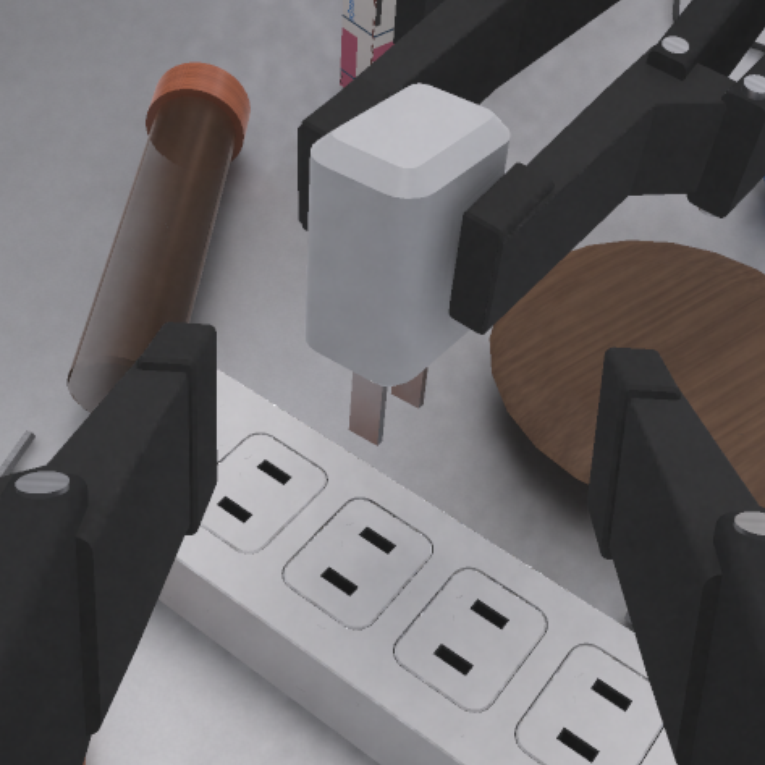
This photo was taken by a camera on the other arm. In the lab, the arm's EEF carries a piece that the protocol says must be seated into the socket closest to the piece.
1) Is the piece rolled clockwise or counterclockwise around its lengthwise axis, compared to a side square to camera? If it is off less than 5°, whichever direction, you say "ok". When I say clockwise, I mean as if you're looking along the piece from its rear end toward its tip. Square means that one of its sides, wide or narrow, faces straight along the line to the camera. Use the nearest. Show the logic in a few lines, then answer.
Across its tip, its midline runs from (372, 410) to (400, 426)
Square to the camera, that would run from (369, 417) to (403, 420)
So it's rolled about 33° clockwise
Answer: clockwise
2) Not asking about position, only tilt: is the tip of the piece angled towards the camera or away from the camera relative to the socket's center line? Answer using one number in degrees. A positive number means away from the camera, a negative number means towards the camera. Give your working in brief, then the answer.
If it were straight, the piece would be seen about 40° from end-on
It's seen about 47° from end-on
Its rear end leans 47 - 40 = 7° away from the camera, so its tip points towards the camera
Answer: -7
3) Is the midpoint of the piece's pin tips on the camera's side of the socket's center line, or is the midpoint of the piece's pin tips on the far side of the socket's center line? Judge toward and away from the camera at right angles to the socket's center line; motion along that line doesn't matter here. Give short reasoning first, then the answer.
Tip at (386, 418), socket at (358, 560)
Gap along the axis ≈ 40.2 mm
Pushed straight in, it lands at (374, 543)
Its miss has a component of 17.9 px away from the camera
Scale that way ≈ 4.11 px/mm
Offset = 17.9 / 4.11 = 4.4 mm
Answer: far side
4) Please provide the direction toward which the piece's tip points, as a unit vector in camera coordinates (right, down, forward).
[-0.08, 0.75, 0.66]
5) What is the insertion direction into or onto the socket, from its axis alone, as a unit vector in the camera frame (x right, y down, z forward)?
[-0.07, 0.66, 0.74]
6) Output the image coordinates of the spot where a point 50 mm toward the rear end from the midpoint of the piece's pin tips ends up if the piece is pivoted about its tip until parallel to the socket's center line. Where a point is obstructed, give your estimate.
(407, 202)
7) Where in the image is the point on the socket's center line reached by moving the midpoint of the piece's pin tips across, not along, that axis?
(368, 435)
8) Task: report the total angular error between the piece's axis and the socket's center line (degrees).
7°
